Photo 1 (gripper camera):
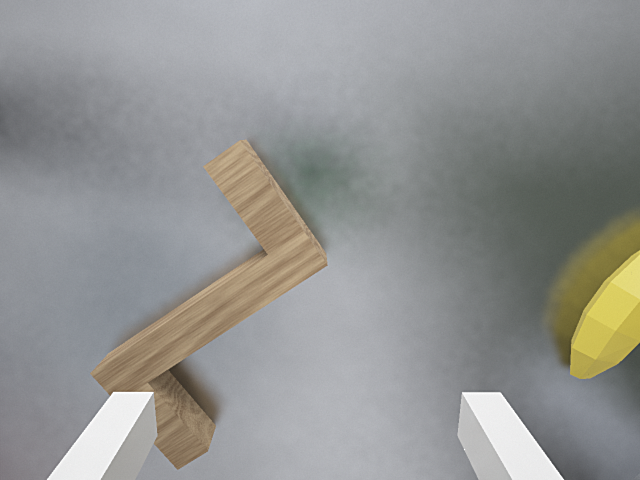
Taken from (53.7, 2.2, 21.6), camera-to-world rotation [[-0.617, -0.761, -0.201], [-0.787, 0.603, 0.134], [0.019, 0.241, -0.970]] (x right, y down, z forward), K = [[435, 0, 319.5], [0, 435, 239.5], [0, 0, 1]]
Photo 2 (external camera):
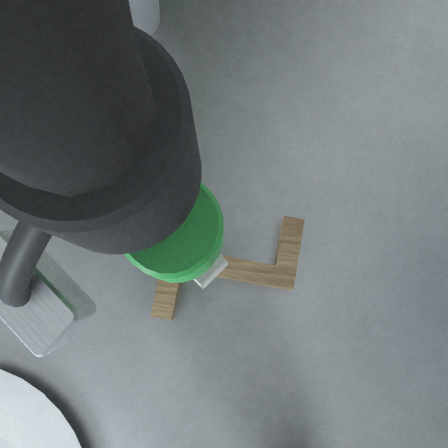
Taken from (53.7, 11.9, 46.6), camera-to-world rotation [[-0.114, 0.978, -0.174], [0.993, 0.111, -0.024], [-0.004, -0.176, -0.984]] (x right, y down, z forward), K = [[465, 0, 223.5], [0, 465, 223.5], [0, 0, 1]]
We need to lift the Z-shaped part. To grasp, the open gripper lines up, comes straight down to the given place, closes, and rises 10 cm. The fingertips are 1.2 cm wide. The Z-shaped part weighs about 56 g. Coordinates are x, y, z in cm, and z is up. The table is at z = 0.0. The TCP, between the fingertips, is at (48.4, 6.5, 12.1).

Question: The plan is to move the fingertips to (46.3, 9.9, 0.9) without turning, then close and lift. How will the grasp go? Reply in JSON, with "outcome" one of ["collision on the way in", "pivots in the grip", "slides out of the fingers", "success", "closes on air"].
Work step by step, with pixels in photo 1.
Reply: Open fingertips: (211, 342) and (357, 342)
Their height above the table: 0.9 cm
Way in: a finger hits the Z-shaped part at (205, 344).
Answer: {"outcome": "collision on the way in"}

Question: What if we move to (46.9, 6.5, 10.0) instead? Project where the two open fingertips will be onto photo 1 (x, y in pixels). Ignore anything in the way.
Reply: (213, 404) and (464, 404)

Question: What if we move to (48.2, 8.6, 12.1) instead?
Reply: (99, 462) and (395, 462)
